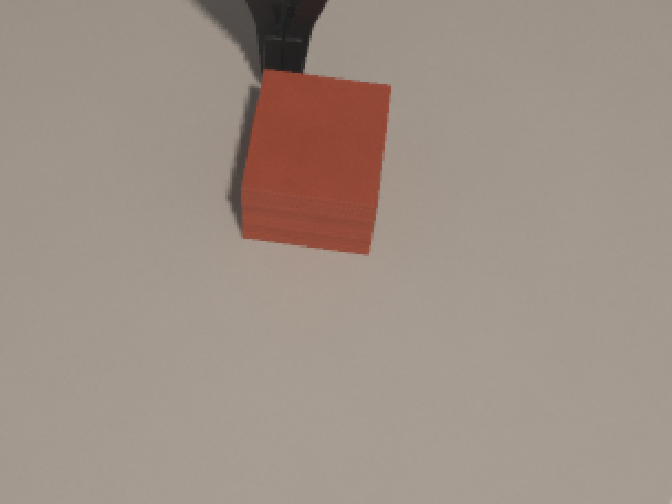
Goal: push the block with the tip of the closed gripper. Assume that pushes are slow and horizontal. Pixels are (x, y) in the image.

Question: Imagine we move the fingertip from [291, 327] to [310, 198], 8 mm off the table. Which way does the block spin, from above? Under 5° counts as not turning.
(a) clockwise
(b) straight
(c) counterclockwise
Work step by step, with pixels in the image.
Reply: In the image, it goes mostly up.
The center of mass is at [316, 161]. Projected to the push's height, it's at [315, 174].
The push's line passes through the center of mass.
Pushing up, through the center of mass, slides it with almost no turn.
Answer: b
